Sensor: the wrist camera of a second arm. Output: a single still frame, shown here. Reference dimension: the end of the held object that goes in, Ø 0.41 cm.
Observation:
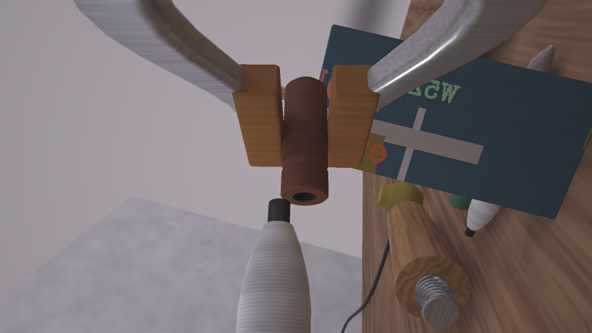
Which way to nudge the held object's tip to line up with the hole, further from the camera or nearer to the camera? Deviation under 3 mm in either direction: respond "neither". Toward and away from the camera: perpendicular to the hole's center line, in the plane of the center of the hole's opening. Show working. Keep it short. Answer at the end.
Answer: Tip at (279, 202), hole at (304, 197)
Gap along the axis ≈ 4.6 mm
Pushed straight in, it lands at (280, 180)
Its miss has a component of 16.4 px nearer to the camera
Scale that way ≈ 2.02 px/mm
Offset = 16.4 / 2.02 = 8.1 mm
Final answer: further
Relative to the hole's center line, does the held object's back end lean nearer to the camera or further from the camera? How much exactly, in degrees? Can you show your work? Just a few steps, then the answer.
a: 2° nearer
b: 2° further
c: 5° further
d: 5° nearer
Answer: If it were straight, the held object would be seen about 68° from end-on
It's seen about 66° from end-on
Its back end leans 68 - 66 = 2° nearer to the camera, so its tip points further from the camera
Final answer: a
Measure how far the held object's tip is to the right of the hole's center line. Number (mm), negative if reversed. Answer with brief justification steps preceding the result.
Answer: Tip at (279, 202), hole at (304, 197)
Gap along the axis ≈ 4.6 mm
Pushed straight in, it lands at (280, 180)
Its miss has a component of 24.4 px to the left
Scale that way ≈ 4.95 px/mm
Offset = 24.4 / 4.95 = 4.9 mm
Final answer: -4.9
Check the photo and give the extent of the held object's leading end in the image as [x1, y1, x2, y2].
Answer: [268, 198, 290, 207]
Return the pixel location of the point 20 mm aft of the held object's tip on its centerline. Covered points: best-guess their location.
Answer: (274, 315)
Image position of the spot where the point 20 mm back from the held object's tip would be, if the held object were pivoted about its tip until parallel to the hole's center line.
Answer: (274, 316)
